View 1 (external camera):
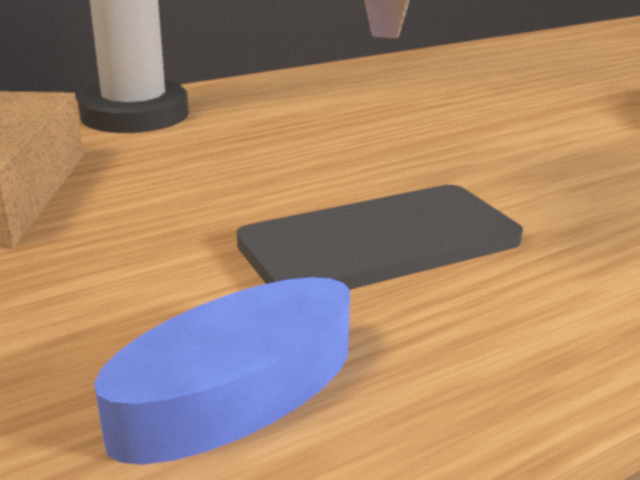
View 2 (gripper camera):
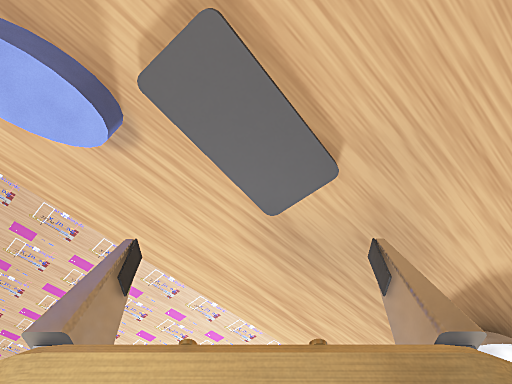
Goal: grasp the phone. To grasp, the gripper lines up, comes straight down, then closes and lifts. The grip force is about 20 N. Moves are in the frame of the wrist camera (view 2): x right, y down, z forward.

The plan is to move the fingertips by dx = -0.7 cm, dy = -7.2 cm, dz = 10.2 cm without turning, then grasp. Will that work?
No

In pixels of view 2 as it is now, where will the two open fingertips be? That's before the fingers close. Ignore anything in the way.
(179, 130) and (312, 129)

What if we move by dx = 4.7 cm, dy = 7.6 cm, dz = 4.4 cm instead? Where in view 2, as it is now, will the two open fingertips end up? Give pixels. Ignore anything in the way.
(248, 365) and (424, 365)

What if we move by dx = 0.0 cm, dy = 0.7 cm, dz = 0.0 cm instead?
(140, 262) and (369, 262)

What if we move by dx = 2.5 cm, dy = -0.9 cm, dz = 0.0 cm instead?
(195, 226) and (425, 226)

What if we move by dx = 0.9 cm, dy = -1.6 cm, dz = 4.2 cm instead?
(182, 206) and (360, 206)

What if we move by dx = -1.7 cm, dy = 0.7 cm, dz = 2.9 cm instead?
(127, 251) and (317, 251)

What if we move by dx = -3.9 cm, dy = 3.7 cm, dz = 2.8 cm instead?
(86, 308) and (277, 308)

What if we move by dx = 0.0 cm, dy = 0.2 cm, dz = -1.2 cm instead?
(129, 257) and (380, 256)

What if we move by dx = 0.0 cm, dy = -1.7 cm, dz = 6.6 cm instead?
(176, 204) and (333, 204)
